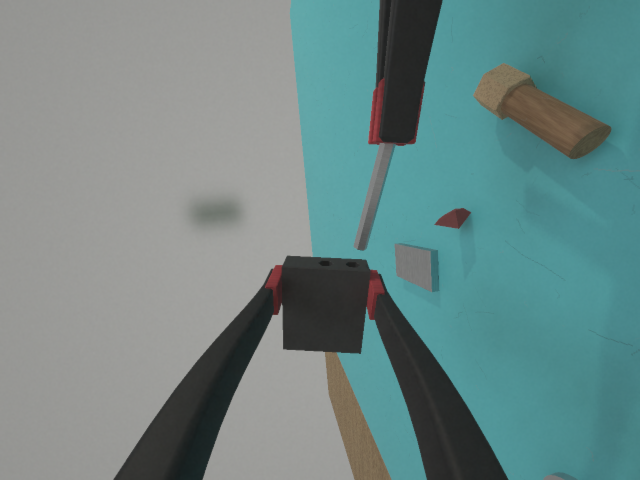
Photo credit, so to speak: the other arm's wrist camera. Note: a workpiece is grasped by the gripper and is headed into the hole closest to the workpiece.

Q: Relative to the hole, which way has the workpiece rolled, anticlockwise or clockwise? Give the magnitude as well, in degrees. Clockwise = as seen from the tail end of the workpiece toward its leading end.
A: Can't tell exactly from this view: somewhere between 24° clockwise and 11° anticlockwise. I'd look again from closer, or from another side.

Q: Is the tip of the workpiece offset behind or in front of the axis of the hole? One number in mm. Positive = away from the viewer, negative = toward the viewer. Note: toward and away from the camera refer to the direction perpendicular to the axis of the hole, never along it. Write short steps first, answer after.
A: Leading end at (359, 248), hole at (352, 264)
Gap along the axis ≈ 9.6 mm
Pushed straight in, it lands at (358, 264)
Its miss has a component of 0.4 px away from the viewer
Scale that way ≈ 0.72 px/mm
Offset = 0.4 / 0.72 = 0.6 mm
Answer: 0.6

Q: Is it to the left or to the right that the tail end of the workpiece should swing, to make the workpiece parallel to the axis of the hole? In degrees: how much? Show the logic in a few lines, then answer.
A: Leading end at (359, 248)
50 mm back along its center line: (385, 150)
If it were straight, that would be at (369, 148)
The difference has a component of 16.6 px to the right
At about 2.17 px/mm, that's 16.6 / 2.17 = 7.6 mm
Its tail end leans asin(7.6 / 50) = 9° that way, so its leading end points to the left
Answer: 9° left

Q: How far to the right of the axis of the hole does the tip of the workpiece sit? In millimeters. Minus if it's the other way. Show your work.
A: Leading end at (359, 248), hole at (352, 264)
Gap along the axis ≈ 9.6 mm
Pushed straight in, it lands at (358, 264)
Its miss has a component of 5.4 px to the right
Scale that way ≈ 1.83 px/mm
Offset = 5.4 / 1.83 = 3.0 mm
Answer: 3.0
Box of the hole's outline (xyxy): [346, 261, 359, 267]
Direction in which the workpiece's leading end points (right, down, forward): [-0.19, 0.92, 0.35]
